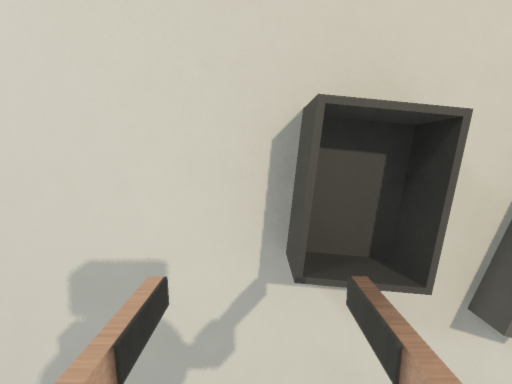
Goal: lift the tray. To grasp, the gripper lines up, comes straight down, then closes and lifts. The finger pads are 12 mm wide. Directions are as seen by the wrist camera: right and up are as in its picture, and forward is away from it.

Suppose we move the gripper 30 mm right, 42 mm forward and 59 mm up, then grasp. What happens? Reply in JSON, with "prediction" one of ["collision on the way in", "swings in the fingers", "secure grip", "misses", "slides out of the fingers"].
{"prediction": "secure grip"}

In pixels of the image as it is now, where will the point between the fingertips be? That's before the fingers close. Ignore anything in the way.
[308, 158]

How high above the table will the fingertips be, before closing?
22 mm

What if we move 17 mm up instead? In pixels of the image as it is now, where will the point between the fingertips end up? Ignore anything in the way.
[257, 249]

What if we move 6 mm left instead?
[242, 290]
